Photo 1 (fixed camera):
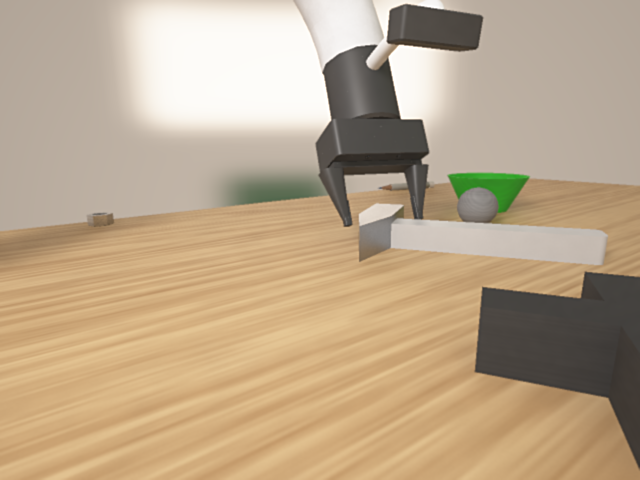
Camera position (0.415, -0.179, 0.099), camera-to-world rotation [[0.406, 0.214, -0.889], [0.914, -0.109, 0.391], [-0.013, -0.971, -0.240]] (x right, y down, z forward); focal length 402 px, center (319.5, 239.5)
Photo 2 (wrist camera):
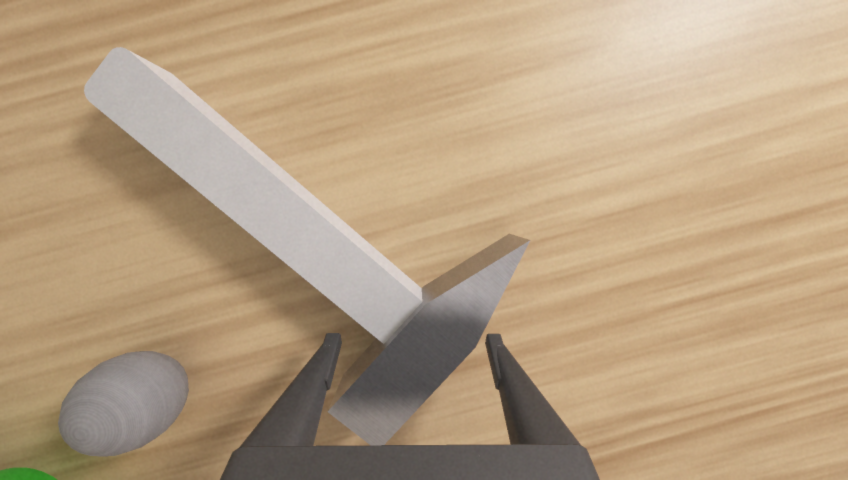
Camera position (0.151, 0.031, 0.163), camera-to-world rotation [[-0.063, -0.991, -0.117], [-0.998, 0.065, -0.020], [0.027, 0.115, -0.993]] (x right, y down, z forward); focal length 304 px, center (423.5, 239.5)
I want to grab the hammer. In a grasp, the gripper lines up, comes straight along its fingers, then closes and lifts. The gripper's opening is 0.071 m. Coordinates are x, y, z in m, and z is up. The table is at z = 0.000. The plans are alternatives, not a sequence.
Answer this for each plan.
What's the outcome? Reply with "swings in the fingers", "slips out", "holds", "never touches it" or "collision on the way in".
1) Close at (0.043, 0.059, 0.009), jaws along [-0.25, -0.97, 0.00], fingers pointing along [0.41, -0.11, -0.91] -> slips out
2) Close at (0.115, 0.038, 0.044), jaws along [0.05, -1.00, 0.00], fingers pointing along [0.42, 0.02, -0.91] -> never touches it
